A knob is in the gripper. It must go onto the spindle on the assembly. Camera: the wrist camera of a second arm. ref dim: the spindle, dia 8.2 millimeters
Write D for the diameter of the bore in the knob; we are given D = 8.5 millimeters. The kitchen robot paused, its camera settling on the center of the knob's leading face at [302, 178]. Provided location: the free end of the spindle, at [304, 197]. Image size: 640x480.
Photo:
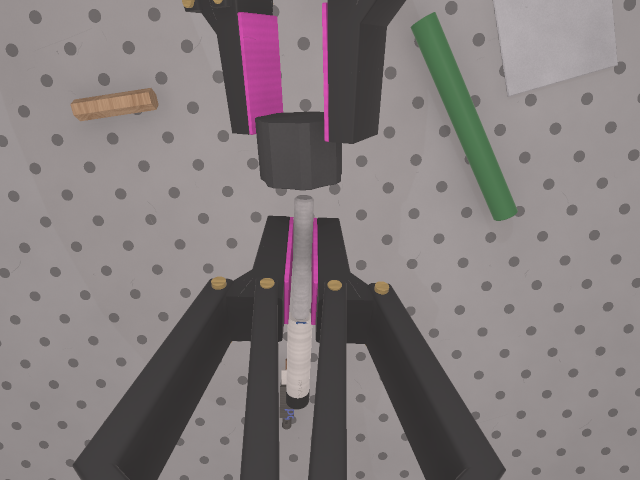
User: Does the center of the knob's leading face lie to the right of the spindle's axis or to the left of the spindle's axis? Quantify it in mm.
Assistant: left, 1.1 mm
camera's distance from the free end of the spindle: 16.2 cm
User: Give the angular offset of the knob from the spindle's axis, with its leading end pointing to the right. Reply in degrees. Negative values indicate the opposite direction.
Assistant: +4
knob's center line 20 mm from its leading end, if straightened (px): [303, 126]
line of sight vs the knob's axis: 74°
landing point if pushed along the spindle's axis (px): [301, 198]
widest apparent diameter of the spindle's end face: 16 px
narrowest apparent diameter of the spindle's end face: 5 px
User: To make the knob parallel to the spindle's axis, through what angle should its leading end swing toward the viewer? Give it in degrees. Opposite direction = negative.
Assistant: +1
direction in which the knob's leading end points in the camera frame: [0.03, 0.91, 0.42]
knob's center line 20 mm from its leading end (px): [299, 126]
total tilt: 4°
